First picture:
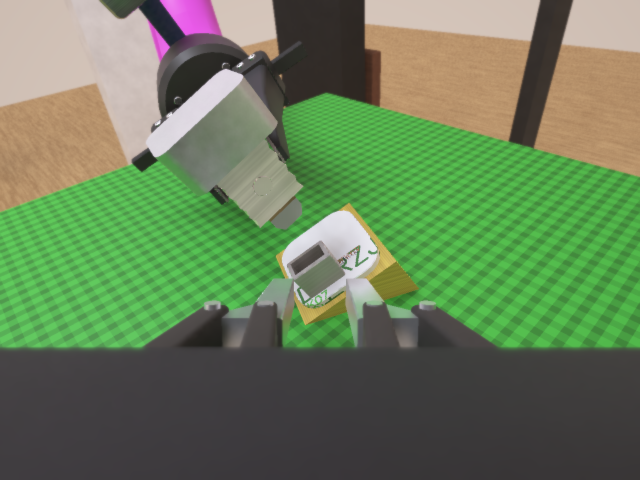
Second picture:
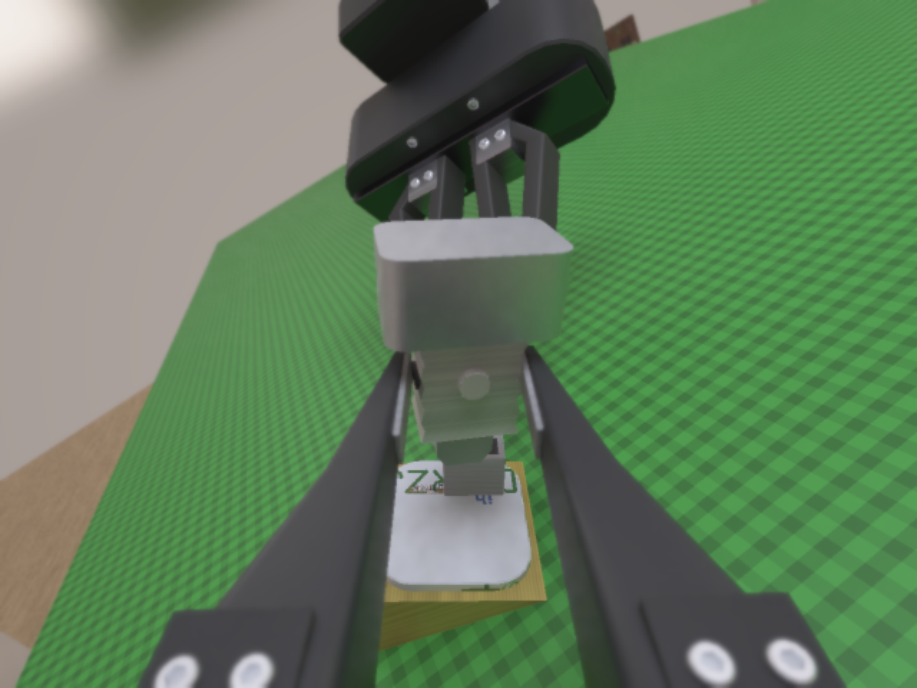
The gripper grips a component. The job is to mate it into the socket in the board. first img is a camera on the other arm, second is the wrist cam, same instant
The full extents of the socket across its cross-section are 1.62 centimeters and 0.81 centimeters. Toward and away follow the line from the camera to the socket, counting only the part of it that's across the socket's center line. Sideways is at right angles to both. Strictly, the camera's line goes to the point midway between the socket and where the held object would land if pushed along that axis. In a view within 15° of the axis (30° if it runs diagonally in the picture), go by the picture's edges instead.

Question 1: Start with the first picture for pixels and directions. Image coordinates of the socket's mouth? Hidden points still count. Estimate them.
[307, 259]

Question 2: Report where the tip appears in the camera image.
[291, 219]

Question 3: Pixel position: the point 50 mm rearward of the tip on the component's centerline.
[221, 142]

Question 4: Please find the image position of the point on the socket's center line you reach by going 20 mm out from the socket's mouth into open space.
[283, 232]

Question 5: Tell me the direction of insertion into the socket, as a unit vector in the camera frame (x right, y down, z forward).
[0.48, 0.60, 0.64]

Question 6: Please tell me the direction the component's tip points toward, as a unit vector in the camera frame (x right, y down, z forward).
[0.51, 0.57, 0.65]

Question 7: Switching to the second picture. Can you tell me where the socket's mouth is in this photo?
[473, 446]

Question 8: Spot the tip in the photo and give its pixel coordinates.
[461, 458]

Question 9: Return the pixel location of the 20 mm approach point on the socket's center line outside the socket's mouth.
[473, 396]

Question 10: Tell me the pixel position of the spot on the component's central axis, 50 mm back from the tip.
[466, 300]

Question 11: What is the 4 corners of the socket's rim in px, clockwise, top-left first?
[448, 438], [497, 437], [499, 454], [448, 454]

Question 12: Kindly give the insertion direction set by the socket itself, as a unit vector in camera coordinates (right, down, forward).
[0.02, 0.87, 0.50]

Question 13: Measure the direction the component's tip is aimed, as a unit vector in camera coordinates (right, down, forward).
[-0.01, 0.87, 0.49]

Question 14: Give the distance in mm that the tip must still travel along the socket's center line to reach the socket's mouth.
10.7 mm

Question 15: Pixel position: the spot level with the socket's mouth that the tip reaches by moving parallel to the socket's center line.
[461, 484]

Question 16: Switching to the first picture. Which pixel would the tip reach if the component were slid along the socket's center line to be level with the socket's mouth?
[303, 233]

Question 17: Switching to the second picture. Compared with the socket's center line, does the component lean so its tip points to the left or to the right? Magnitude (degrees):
Left, 2°

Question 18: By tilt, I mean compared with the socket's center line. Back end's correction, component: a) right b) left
b

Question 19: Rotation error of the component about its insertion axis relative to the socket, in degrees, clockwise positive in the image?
-11

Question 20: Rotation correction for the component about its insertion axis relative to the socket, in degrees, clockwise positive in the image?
+11

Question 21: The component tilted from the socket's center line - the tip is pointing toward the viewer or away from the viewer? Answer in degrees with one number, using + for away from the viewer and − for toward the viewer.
-1

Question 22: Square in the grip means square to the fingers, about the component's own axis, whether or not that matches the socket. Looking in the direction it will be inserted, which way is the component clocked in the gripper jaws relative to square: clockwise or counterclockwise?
Counterclockwise

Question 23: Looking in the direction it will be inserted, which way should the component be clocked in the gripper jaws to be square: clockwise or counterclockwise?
Clockwise

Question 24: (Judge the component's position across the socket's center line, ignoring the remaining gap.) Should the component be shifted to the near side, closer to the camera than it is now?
No

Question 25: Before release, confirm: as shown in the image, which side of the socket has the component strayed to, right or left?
Left

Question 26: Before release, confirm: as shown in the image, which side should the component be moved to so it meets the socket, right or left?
Right

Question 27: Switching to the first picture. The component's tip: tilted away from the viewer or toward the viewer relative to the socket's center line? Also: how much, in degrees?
0°
